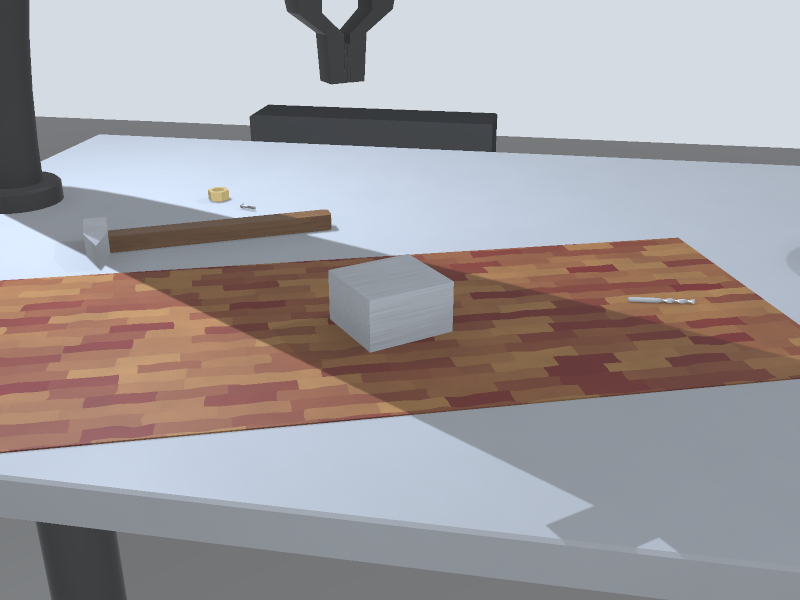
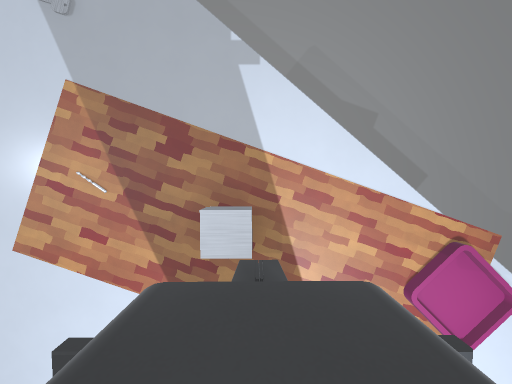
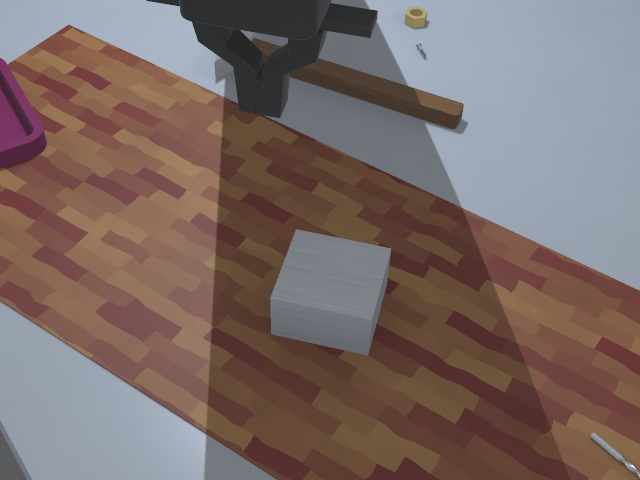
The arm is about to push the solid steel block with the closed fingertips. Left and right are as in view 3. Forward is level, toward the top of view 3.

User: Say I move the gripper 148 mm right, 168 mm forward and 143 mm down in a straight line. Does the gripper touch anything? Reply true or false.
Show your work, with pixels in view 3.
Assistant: Path of the gripper's tip: (263, 105) to (463, 114)
Height above the table: 182 mm to 39 mm
Nothing is in the way.
Answer: false
